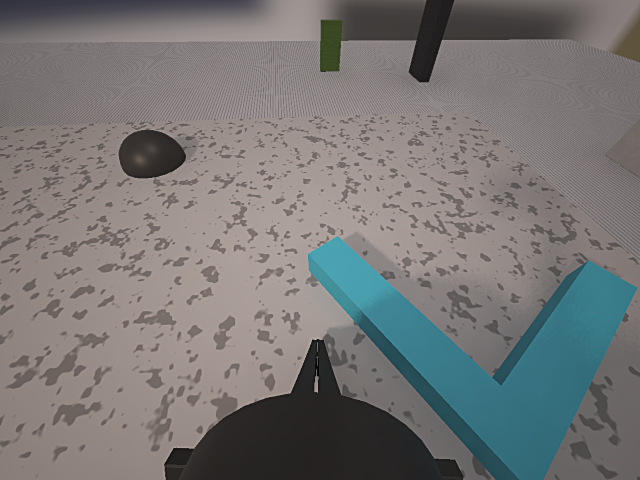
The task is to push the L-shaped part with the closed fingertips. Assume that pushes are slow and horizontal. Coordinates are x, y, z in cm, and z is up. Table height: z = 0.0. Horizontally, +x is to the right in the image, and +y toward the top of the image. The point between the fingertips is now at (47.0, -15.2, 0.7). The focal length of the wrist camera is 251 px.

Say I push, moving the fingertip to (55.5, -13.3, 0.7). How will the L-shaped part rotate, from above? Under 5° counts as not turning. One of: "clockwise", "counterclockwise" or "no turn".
clockwise

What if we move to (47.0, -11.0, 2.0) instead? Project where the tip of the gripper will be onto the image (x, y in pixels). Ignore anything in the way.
(318, 276)
